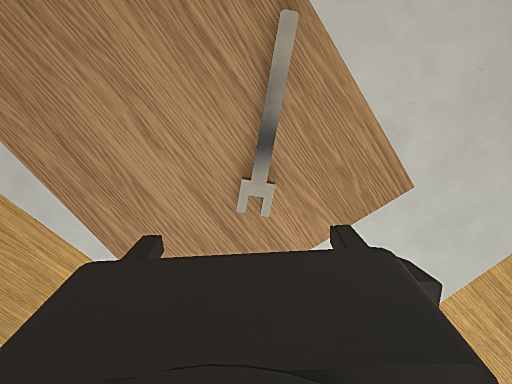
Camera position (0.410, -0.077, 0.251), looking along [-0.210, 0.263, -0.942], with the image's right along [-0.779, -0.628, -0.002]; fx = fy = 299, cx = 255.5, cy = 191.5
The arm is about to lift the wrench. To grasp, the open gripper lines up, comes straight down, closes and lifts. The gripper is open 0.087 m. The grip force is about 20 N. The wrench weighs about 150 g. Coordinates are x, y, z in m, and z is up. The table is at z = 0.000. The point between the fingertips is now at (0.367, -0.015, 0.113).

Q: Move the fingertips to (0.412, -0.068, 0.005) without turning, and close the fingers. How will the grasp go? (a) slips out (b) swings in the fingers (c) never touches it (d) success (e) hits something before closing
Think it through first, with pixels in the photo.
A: Open fingertips: (191, 97) and (302, 90)
Their height above the table: 0.005 m
Way in: clear.
The fingers overlap it by 0.003 m from their tips.
Width at the pads: 0.012 m
Once gripped, the pads press on it head-on.
Weight: about 150 g
Center of mass: (267, 132), 0.032 m horizontally from the middle of where it's gripped
The pads can hold that.
Answer: d

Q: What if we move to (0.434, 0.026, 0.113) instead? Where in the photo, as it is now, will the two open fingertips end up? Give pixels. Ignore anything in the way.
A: (10, 225) and (178, 216)

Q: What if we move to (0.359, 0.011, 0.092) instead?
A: (160, 262) and (301, 255)
